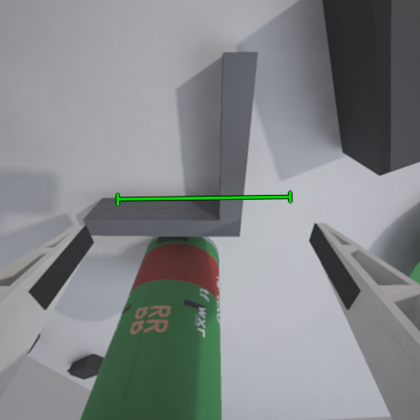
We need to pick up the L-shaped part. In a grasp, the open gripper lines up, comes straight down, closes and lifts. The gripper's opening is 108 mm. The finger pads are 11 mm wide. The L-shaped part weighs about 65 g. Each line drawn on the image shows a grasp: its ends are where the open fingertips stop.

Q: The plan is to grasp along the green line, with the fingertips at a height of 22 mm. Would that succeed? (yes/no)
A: yes
